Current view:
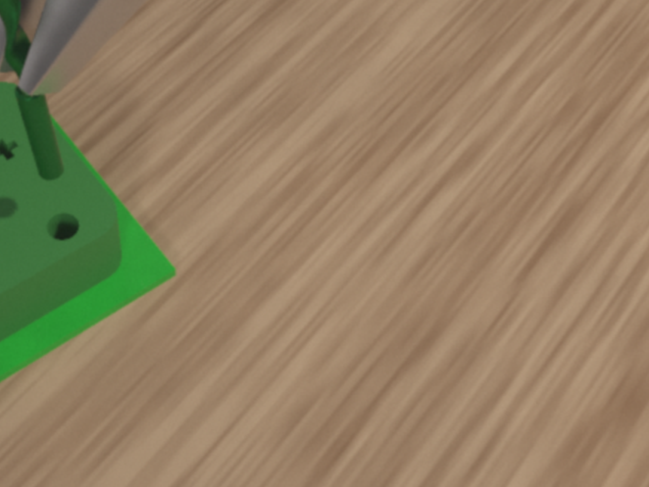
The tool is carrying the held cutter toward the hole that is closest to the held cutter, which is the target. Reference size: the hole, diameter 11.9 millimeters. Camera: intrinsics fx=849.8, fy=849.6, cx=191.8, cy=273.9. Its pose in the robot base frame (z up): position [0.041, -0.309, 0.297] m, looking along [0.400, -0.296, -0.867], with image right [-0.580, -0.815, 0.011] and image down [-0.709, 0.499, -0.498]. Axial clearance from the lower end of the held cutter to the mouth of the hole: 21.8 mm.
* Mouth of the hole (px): [62, 226]
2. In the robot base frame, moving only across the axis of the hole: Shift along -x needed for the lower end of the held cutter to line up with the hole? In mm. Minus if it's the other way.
+8
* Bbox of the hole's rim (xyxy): [46, 213, 79, 240]
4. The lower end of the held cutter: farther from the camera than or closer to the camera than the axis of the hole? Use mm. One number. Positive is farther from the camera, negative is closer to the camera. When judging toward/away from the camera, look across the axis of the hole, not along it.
+9
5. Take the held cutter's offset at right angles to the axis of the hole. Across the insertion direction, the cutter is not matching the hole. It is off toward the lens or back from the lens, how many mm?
Back from the lens, 9 mm.
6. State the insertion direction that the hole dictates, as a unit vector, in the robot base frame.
[0.00, 0.00, -1.00]
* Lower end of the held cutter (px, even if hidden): [51, 171]
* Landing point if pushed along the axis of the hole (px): [59, 207]
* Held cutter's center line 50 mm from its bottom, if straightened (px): [29, 70]
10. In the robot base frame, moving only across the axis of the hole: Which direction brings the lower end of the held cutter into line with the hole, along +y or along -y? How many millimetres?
+y, 3 mm
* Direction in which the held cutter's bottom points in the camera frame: [0.03, 0.53, 0.85]
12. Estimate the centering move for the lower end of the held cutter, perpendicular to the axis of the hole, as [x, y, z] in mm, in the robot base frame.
[-8.1, 3.4, 0.0]
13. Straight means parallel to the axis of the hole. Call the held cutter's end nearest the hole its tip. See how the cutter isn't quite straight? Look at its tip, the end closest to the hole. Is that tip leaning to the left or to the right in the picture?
Right
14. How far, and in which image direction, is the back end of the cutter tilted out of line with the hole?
2.0° to the left
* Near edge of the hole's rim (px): [65, 239]
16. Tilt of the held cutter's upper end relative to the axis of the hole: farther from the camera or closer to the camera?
Farther
